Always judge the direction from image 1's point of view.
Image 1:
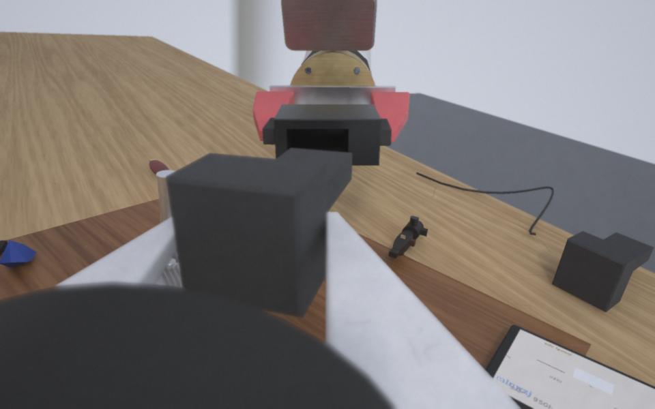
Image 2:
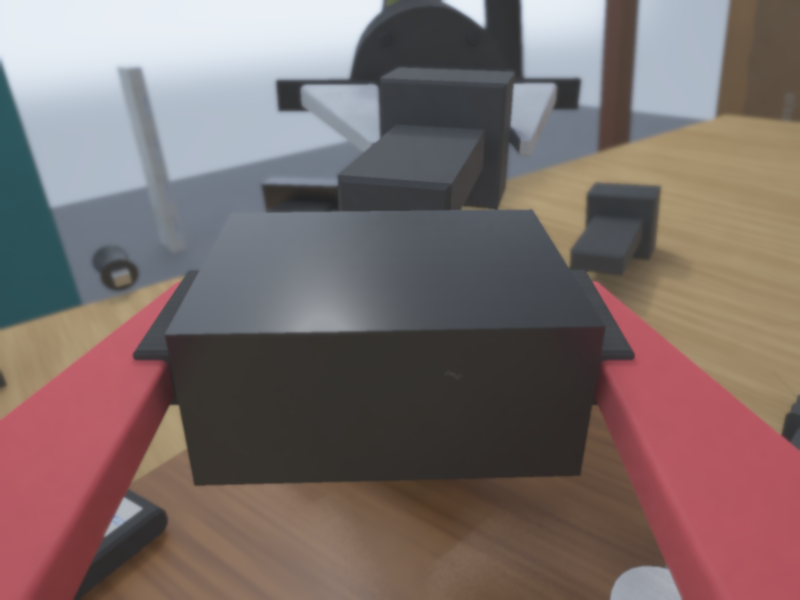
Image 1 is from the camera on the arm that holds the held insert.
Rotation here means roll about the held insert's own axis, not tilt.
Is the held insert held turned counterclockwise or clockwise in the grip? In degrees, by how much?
0 deg
